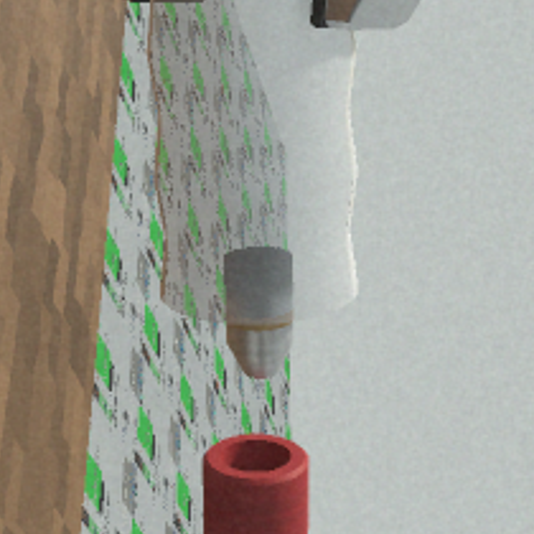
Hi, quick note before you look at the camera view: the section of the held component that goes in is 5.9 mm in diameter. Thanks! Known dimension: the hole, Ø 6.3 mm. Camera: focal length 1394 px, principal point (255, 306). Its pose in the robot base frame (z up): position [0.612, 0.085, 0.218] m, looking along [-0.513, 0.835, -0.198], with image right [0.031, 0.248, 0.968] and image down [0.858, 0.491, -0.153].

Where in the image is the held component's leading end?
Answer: (261, 372)
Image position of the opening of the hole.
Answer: (255, 455)
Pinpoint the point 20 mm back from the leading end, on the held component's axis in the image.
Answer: (254, 150)
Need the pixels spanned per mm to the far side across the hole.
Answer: 5.1
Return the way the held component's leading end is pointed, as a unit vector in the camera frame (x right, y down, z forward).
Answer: [0.03, 0.94, 0.34]
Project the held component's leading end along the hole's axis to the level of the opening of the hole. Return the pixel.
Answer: (261, 450)
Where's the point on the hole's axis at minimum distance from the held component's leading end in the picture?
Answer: (255, 376)
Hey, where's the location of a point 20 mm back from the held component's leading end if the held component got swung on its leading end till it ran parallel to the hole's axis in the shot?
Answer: (261, 151)
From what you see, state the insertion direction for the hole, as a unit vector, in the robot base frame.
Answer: [0.62, 0.76, -0.21]
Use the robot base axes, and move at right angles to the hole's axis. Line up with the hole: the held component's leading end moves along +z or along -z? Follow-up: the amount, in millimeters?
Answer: 0.3 mm -z
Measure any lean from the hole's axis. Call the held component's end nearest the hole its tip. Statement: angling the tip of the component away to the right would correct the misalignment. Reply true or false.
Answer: false
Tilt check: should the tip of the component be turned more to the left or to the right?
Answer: left
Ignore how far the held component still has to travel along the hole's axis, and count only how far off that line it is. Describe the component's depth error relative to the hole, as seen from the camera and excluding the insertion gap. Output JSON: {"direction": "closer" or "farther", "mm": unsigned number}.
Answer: {"direction": "farther", "mm": 1.1}
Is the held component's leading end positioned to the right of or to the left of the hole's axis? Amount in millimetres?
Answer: 0.5 mm right
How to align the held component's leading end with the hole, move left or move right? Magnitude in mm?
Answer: 0.5 mm left
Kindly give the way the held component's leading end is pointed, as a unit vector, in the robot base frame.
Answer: [0.63, 0.75, -0.18]
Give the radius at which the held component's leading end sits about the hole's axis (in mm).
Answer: 1.2
